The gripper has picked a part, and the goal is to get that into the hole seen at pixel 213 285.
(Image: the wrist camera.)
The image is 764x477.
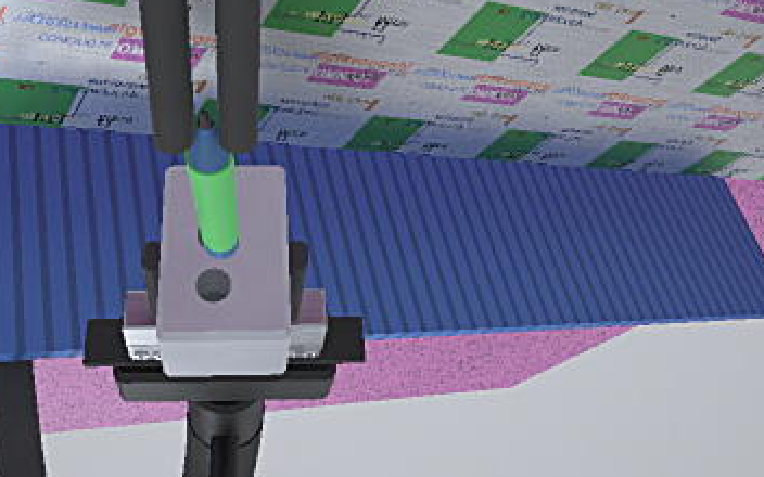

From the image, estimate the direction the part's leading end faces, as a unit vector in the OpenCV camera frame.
[-0.03, 0.42, 0.91]
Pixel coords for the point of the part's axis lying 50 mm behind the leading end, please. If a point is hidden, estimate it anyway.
(213, 185)
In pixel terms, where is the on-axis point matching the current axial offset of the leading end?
(207, 199)
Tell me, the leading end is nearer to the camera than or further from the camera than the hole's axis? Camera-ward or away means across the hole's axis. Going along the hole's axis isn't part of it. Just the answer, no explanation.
nearer
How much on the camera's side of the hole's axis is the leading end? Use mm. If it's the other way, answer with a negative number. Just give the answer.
13.7
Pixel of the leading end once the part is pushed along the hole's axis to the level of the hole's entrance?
(225, 323)
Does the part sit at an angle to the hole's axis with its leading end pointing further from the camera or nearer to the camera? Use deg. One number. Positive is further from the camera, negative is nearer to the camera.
11
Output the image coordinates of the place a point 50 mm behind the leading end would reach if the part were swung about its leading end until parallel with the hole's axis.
(217, 144)
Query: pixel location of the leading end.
(221, 243)
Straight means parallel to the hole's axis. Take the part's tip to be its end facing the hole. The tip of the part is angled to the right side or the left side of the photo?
It is angled to the right side.
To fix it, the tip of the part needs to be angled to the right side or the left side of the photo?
It needs to be angled to the left side.
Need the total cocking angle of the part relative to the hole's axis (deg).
11°
